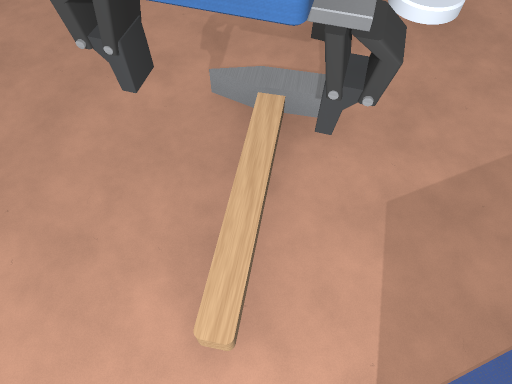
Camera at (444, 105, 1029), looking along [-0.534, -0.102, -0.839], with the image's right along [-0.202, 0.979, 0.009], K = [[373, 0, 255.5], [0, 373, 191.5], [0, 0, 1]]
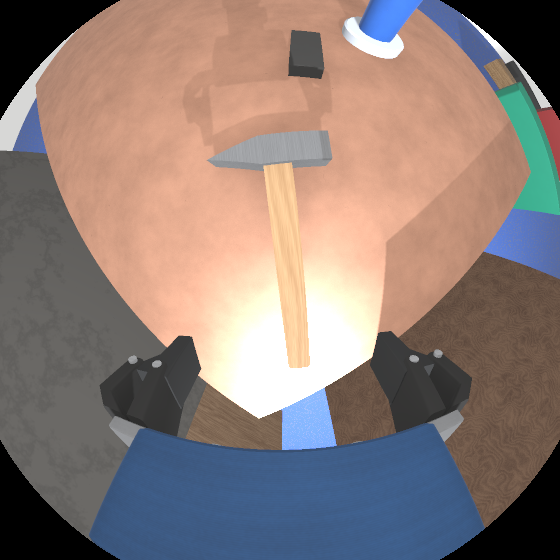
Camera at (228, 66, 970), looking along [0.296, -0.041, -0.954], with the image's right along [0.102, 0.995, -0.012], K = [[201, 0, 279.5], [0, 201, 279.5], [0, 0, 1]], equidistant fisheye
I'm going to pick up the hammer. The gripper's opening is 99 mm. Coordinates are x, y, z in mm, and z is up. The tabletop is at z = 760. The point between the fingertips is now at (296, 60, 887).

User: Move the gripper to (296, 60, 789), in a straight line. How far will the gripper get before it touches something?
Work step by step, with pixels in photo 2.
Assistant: Path of the gripper's tip: (285, 356) to (284, 291)
Height above the table: 127 mm to 29 mm
Nothing is in the way.
Answer: All the way
